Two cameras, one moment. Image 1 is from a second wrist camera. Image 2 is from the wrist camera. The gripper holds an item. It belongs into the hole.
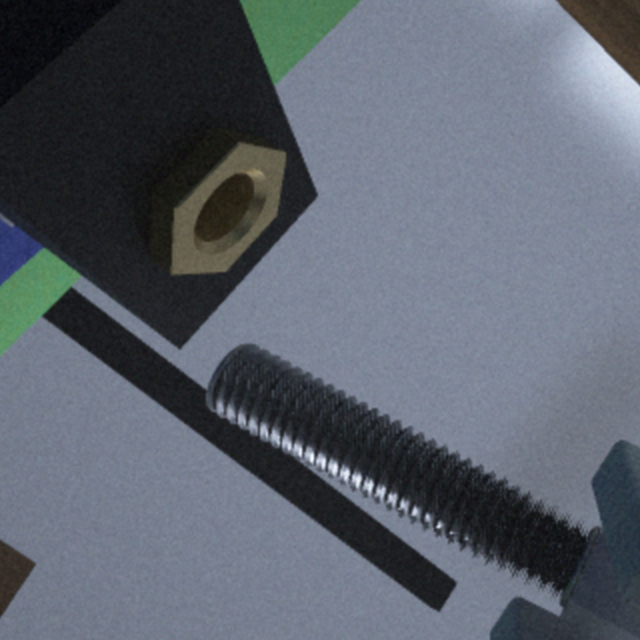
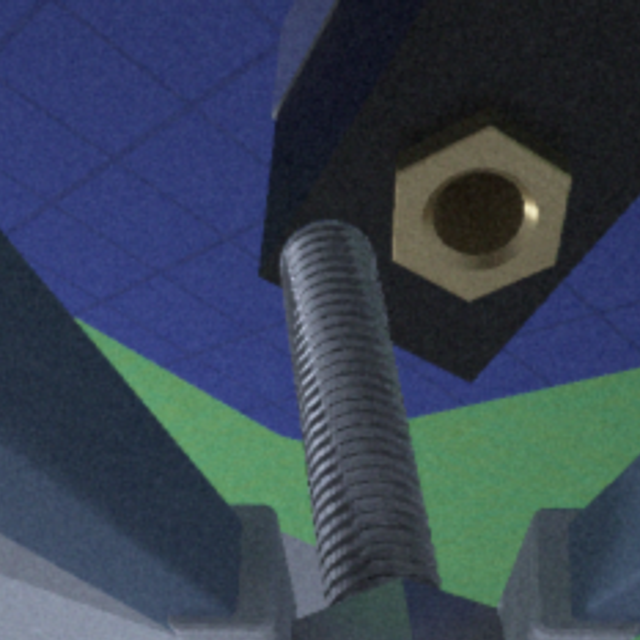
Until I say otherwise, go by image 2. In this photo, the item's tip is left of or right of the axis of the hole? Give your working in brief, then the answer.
Tip at (326, 259), hole at (478, 221)
Gap along the axis ≈ 19.9 mm
Pushed straight in, it lands at (330, 190)
Its miss has a component of 147.9 px left
Scale that way ≈ 5.63 px/mm
Offset = 147.9 / 5.63 = 26.3 mm
Answer: left
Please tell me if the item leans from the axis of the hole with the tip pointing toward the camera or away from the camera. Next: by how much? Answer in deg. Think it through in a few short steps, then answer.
If it were straight, the item would be seen about 35° from end-on
It's seen about 36° from end-on
Its back end leans 36 - 35 = 1° away from the camera, so its tip points toward the camera
Answer: toward, 1 deg
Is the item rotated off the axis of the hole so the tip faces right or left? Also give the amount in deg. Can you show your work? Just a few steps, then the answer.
Tip at (326, 259)
50 mm back along its center line: (363, 482)
If it were straight, that would be at (314, 480)
The difference has a component of 49.1 px right
At about 7.15 px/mm, that's 49.1 / 7.15 = 6.9 mm
Its back end leans asin(6.9 / 50) = 8° that way, so its tip points left
Answer: left, 8 deg
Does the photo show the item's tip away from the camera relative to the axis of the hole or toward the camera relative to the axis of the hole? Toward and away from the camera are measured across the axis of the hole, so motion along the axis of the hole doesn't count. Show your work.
Image 2: tip at (326, 259), hole at (478, 221)
Image 1: tip at (231, 376), hole at (232, 212)
Let g be the gap along the axis, d the offset away from image 2's camera, and s the offset to the right in image 2
s ≈ -26.3 mm
In image 2 it looks 2.7 mm out along the axis: 0.56 g + 0.83 d + 0.09 s = 2.7
In image 1 it looks 18.7 mm out along the axis: 0.87 g + 0.47 d - 0.18 s = 18.7
Solving: g = 20.1 mm, d = -7.4 mm
Answer: toward
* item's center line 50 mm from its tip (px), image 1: (446, 493)
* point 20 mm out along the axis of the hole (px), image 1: (306, 263)
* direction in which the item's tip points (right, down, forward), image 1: [-0.88, -0.41, 0.22]
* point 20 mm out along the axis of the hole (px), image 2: (484, 291)
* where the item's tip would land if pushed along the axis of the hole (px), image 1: (159, 322)
